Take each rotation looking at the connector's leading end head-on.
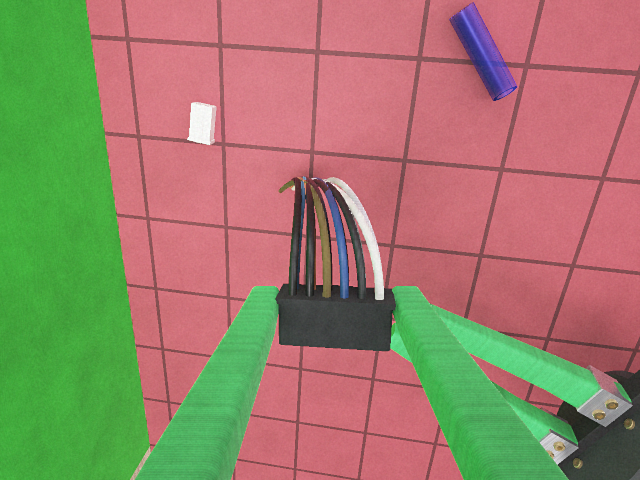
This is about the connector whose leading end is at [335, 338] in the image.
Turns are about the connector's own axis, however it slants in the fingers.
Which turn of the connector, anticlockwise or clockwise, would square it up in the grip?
clockwise
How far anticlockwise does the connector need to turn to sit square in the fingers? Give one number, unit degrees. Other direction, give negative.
-6
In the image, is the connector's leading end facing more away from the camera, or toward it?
away
